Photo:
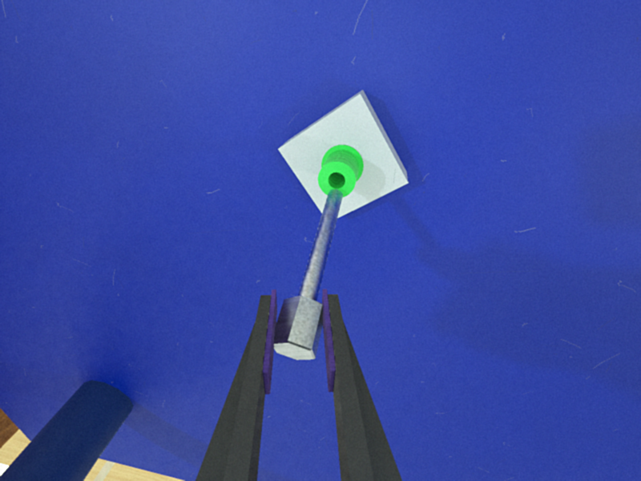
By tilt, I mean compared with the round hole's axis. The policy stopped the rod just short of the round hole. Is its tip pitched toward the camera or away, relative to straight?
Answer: Its tip is pitched toward the camera.

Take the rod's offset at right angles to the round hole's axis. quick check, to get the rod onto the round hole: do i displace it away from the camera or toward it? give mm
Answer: toward the camera, 5.5 mm

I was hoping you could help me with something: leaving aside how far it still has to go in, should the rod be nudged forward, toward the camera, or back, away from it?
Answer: forward
